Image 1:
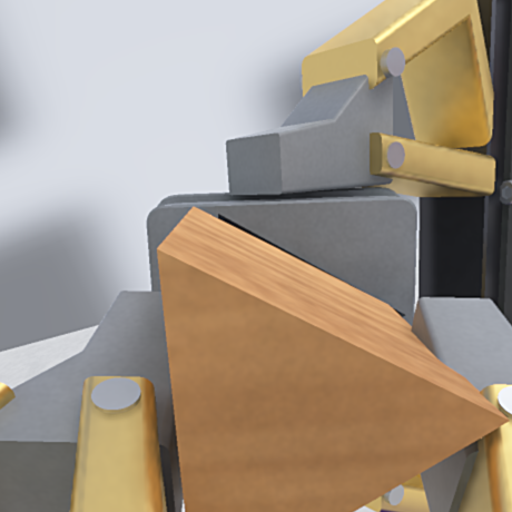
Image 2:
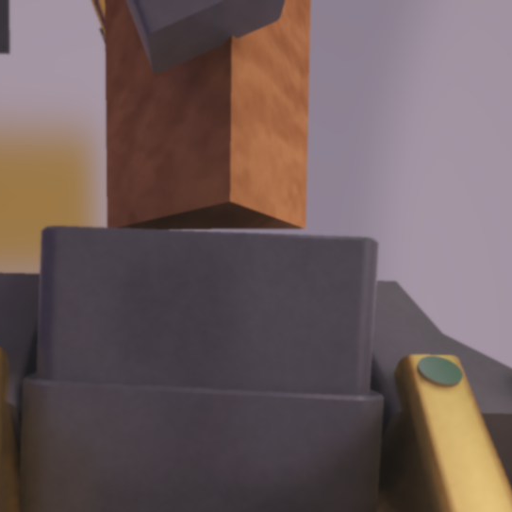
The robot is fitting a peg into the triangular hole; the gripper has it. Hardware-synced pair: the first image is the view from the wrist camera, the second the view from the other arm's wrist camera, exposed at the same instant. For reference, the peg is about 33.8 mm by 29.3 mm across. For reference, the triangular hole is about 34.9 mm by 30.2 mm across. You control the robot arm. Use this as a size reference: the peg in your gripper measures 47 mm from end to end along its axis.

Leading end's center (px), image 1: [265, 312]
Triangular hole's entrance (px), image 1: [284, 319]
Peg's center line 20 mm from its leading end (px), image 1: [272, 348]
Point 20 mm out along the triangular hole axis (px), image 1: [289, 348]
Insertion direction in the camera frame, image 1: [0.00, -0.27, 0.96]
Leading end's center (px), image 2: [212, 222]
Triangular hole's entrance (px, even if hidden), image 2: [198, 252]
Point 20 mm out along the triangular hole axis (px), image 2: [204, 114]
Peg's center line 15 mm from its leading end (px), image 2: [212, 120]
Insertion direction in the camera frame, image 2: [-0.04, 1.00, 0.05]
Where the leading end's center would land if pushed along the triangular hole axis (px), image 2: [210, 255]
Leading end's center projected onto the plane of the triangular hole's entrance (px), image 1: [265, 307]
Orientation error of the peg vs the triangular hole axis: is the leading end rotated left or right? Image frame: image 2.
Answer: Right
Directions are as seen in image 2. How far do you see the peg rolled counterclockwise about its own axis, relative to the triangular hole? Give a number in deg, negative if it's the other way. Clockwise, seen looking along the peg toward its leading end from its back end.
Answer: 1
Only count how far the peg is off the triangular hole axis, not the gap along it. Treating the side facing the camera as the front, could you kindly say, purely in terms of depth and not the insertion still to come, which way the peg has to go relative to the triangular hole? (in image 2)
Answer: Toward the front
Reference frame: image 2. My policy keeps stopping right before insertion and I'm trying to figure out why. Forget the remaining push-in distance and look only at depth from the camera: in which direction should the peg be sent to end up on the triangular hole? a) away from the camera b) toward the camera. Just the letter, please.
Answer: b
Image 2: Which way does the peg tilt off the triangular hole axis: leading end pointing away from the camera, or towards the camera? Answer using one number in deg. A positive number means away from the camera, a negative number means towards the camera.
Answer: 2
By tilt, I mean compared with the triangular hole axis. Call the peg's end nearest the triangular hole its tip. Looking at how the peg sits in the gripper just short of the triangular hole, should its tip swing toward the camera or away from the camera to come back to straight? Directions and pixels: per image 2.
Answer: Its tip should swing 2° toward the camera.
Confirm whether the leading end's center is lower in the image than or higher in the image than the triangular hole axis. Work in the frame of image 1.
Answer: Higher
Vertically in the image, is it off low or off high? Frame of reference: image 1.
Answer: High
